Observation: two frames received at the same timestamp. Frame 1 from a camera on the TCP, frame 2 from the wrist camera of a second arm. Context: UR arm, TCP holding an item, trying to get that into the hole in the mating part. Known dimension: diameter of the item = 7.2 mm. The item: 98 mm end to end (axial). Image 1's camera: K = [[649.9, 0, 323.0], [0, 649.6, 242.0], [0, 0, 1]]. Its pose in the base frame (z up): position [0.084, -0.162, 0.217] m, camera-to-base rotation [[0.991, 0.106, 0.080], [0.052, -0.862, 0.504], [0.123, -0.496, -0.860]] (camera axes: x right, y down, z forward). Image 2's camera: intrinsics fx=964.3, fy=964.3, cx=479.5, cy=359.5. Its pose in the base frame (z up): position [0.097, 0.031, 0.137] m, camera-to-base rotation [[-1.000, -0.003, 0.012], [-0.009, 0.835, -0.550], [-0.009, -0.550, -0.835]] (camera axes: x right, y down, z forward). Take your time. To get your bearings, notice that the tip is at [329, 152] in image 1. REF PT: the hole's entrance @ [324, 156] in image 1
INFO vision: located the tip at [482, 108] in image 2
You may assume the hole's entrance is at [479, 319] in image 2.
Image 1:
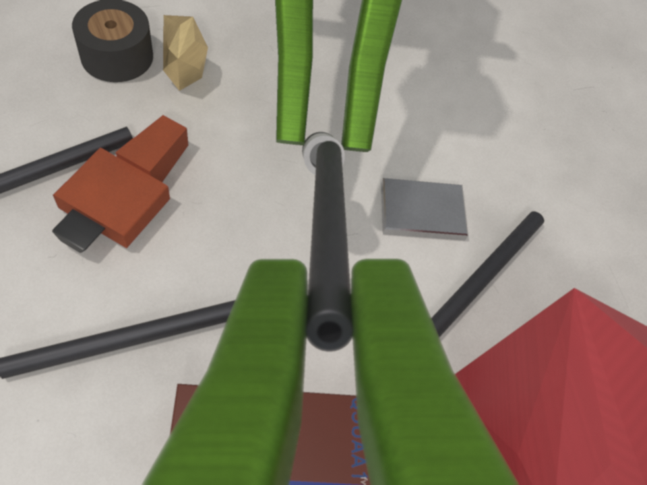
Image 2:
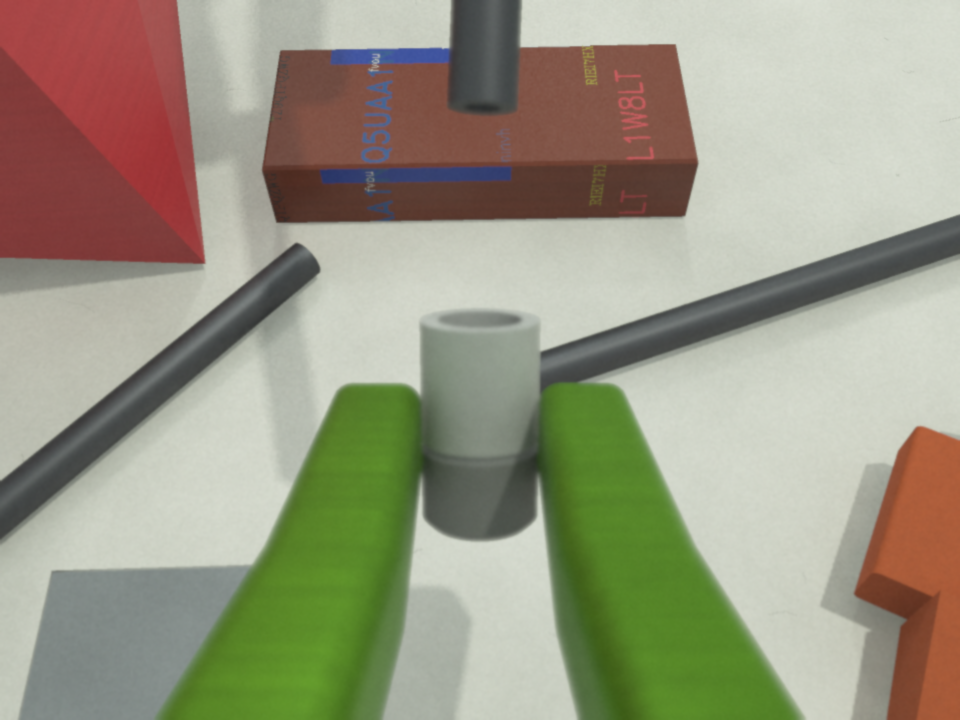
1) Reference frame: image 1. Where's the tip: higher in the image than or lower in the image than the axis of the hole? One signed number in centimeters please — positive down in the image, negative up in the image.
-0.32
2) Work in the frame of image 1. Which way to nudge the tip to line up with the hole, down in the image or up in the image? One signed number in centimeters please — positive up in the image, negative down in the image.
-0.32
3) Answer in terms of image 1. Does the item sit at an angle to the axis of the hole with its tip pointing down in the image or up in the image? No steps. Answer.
Up
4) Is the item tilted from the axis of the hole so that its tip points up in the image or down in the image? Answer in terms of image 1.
Up
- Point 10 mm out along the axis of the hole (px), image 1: [326, 159]
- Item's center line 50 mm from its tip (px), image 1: [329, 215]
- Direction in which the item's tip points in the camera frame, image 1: [0.01, -0.40, 0.92]
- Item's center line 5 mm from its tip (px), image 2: [484, 58]
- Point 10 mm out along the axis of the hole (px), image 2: [480, 228]
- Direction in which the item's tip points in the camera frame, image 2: [-0.04, 1.00, 0.05]
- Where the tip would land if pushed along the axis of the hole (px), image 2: [482, 325]
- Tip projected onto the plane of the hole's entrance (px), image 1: [324, 146]
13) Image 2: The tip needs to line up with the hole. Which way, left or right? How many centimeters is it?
Left, 0.02 cm
